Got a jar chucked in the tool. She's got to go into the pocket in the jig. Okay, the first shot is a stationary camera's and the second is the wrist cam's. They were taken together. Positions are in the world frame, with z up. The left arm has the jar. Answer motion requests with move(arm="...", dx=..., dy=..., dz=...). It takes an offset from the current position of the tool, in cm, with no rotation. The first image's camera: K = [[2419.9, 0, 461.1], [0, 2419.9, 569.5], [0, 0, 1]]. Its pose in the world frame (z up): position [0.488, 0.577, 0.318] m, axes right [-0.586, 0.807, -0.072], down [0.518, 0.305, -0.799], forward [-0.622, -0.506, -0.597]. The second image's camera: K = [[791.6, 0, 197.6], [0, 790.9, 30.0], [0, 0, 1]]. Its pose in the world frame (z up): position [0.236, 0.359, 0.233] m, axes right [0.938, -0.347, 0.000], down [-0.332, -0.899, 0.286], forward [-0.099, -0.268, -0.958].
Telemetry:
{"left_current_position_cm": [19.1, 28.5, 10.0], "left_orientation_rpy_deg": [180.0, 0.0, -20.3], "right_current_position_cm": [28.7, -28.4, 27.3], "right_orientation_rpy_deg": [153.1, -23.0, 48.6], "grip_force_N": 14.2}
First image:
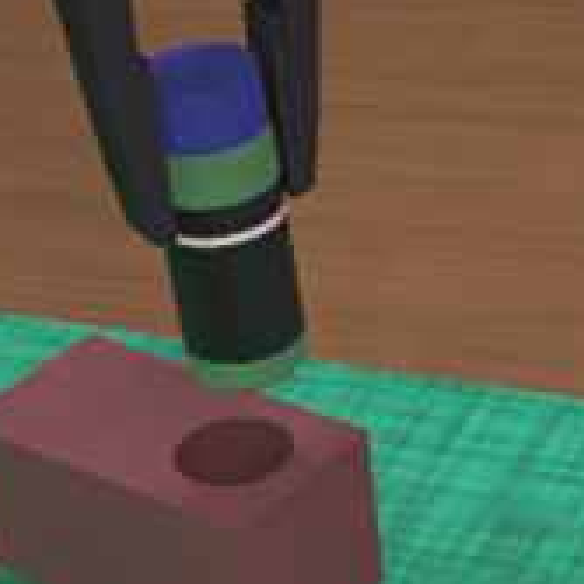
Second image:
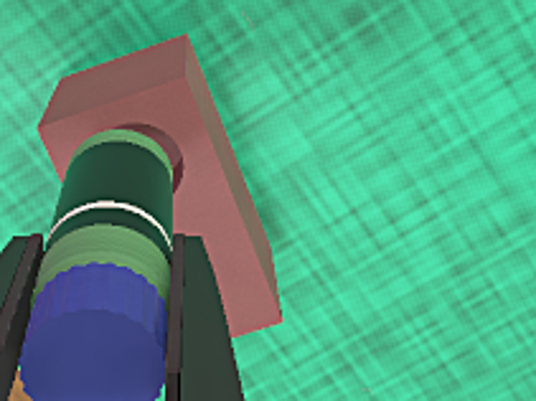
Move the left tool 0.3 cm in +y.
move(arm="left", dx=0.0, dy=0.3, dz=0.0)
